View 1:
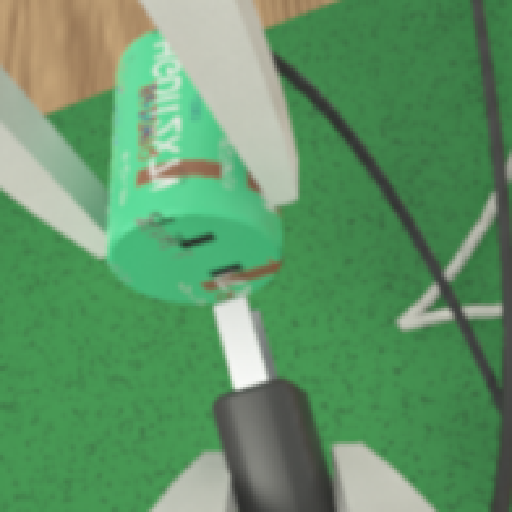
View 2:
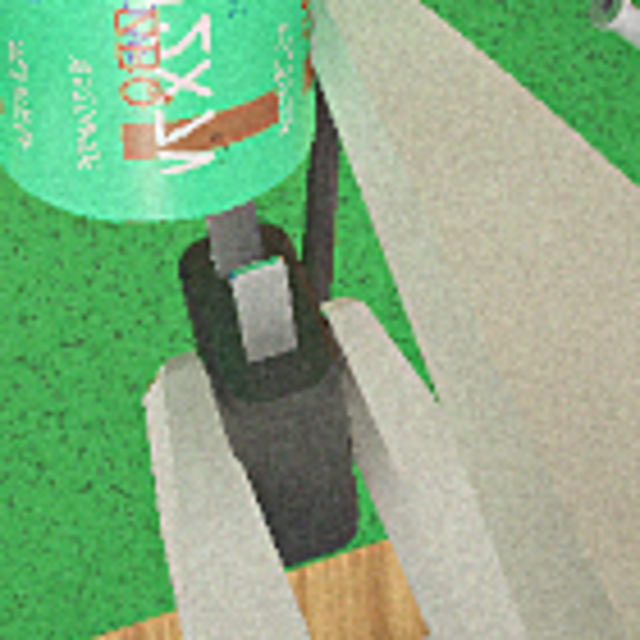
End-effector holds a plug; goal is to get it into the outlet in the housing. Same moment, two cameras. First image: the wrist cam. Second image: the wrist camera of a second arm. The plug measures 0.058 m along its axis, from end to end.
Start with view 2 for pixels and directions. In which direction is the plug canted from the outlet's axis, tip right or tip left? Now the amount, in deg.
5 degrees left
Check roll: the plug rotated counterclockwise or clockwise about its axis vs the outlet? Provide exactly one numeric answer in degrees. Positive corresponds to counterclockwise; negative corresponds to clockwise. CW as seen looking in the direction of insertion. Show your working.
Across its tip, its midline runs from (214, 230) to (265, 215)
Matched to the outlet, that would run from (213, 226) to (266, 219)
So it's rolled about 11° clockwise
Answer: -11
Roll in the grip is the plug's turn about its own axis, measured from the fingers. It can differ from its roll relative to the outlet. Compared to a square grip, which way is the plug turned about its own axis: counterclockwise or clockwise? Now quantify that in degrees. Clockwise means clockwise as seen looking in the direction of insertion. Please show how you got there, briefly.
Across its tip, its midline runs from (214, 230) to (265, 215)
Square in the fingers, that would run from (216, 234) to (263, 211)
So it's rolled about 10° counterclockwise
Answer: 10 degrees counterclockwise
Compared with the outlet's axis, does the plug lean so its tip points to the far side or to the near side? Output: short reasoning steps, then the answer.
Tip at (240, 222)
50 mm back along its center line: (279, 439)
If it were straight, that would be at (253, 543)
The difference has a component of 88.4 px to the far side
At about 5.8 px/mm, that's 88.4 / 5.8 = 15.2 mm
Its rear end leans asin(15.2 / 50) = 18° that way, so its tip points to the near side
Answer: near side
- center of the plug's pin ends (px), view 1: (237, 307)
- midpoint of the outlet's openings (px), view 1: (212, 256)
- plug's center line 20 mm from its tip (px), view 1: (263, 404)
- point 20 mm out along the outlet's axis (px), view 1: (213, 342)
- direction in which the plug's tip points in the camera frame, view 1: [-0.27, -0.94, 0.21]
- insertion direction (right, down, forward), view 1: [-0.06, -0.89, 0.45]
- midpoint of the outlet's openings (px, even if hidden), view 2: (192, 132)
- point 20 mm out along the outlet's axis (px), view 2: (200, 276)
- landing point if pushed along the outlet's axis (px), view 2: (236, 127)
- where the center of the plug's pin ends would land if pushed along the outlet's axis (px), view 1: (235, 251)
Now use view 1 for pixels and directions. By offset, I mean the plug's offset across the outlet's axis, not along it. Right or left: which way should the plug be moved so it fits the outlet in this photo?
left
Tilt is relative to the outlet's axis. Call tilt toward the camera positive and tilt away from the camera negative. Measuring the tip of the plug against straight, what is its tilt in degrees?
+13°
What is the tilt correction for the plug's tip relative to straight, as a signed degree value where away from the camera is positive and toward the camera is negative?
+13°
